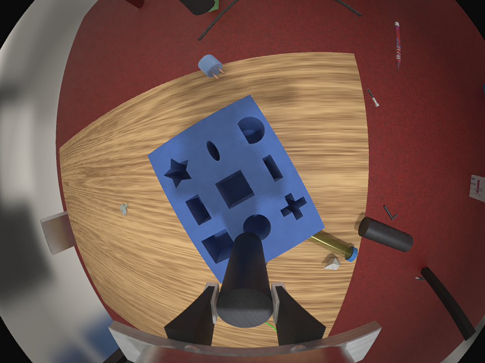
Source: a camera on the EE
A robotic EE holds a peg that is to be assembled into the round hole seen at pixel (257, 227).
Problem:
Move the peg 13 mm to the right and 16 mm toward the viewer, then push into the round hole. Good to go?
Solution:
Yes. It's already straight, so go ahead.

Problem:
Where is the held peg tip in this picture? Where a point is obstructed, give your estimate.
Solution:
(247, 245)

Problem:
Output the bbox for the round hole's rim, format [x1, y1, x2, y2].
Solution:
[243, 214, 270, 241]

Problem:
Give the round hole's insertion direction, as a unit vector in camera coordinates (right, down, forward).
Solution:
[0.00, 0.00, 1.00]

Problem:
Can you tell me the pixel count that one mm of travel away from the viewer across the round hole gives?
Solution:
0.9

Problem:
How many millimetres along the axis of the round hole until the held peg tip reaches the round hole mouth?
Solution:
Hard to tell from this far: probably 0 to 15 mm. A closer look would settle it.

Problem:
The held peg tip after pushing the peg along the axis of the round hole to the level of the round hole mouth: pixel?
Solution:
(247, 242)

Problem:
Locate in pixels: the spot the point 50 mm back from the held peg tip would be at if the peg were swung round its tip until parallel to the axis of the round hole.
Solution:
(248, 266)
